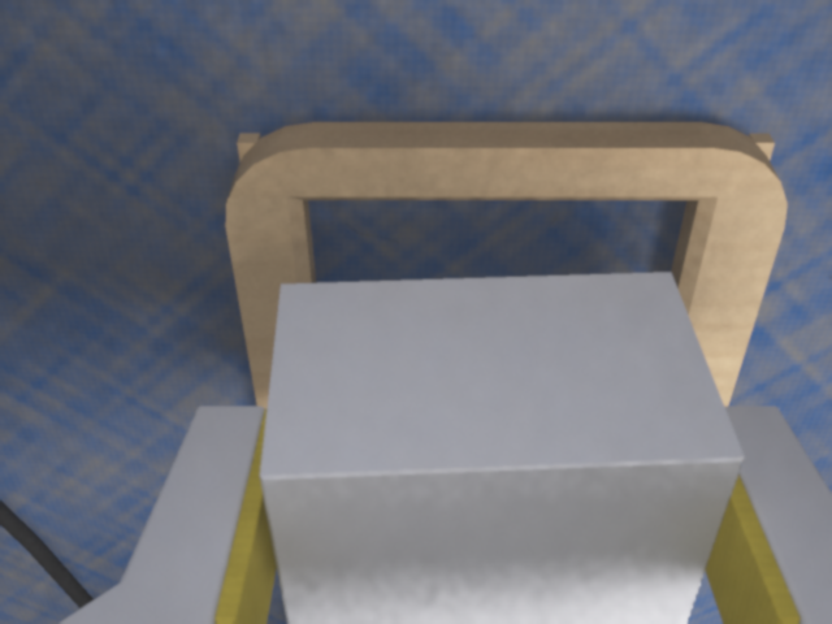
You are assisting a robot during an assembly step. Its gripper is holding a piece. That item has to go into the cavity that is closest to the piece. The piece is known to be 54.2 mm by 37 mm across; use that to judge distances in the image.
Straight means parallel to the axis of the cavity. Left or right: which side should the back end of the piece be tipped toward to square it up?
Left
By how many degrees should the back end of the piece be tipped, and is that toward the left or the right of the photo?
3°, toward the left.
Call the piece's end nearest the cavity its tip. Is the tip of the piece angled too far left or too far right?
Too far left
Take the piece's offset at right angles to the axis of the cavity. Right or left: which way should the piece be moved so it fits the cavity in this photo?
right
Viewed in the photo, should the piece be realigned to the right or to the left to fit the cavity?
Right
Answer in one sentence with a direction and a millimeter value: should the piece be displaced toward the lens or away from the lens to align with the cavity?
It should be displaced 1 mm away from the lens.
